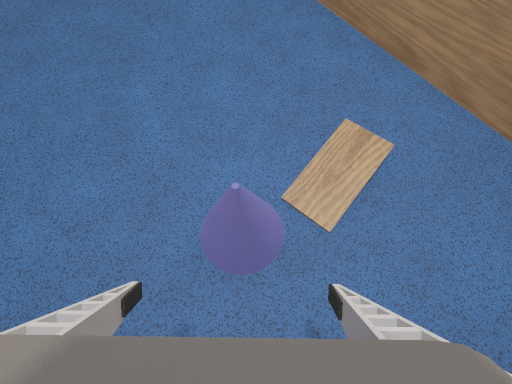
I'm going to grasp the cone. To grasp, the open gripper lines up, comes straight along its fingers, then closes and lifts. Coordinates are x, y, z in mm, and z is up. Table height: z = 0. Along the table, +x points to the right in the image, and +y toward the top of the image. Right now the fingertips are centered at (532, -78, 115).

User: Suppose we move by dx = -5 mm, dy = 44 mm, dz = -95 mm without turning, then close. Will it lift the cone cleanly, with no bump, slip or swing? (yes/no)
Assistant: no

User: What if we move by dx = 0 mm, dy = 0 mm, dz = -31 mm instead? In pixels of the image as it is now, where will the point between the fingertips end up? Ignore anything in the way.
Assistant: (239, 299)

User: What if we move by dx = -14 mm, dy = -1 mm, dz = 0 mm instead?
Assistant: (202, 293)
